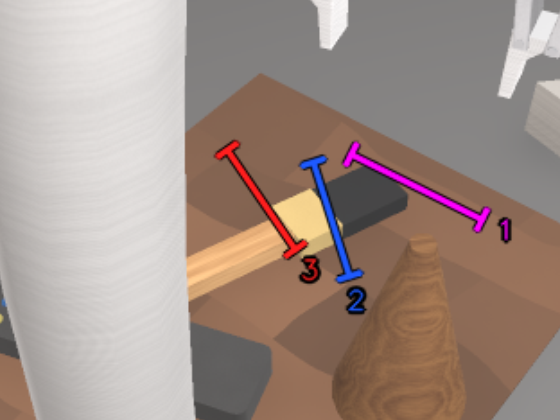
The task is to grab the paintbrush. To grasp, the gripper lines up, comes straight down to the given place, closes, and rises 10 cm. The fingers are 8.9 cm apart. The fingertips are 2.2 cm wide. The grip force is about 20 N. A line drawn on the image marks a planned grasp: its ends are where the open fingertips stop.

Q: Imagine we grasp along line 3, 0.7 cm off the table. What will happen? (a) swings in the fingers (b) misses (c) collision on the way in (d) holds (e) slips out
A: c
